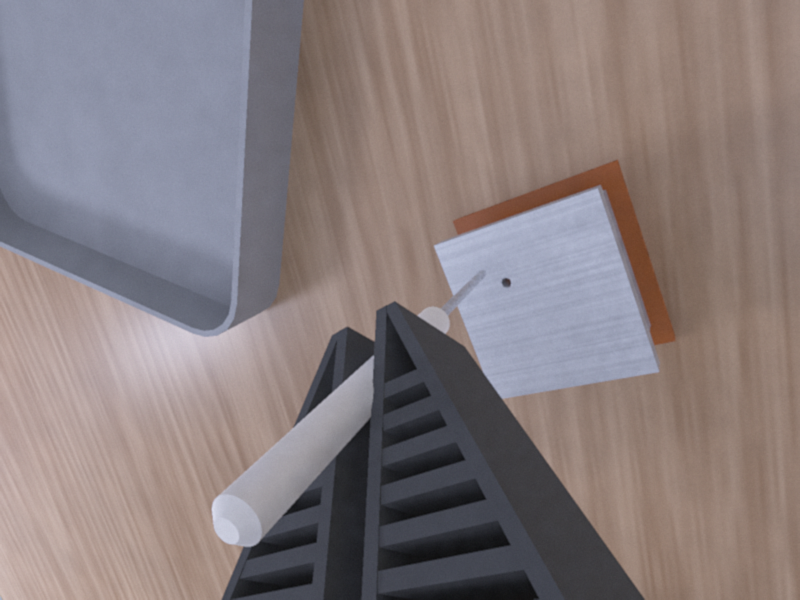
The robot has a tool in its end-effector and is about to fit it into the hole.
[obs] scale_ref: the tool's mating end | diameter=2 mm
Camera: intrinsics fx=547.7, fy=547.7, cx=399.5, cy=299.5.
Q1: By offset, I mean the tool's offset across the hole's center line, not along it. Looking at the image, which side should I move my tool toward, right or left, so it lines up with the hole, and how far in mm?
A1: Right, 3.3 mm
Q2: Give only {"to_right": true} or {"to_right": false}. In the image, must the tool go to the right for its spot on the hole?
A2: {"to_right": true}
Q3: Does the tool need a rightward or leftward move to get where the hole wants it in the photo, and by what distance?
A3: Rightward, 3.3 mm
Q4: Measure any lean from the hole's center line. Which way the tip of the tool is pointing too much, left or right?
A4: It points too much to the left.
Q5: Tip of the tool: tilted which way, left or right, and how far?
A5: 2° to the left
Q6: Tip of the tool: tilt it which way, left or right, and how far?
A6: 2° to the right
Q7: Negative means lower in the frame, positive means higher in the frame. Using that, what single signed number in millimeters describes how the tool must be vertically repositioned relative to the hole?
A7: -5.4 mm
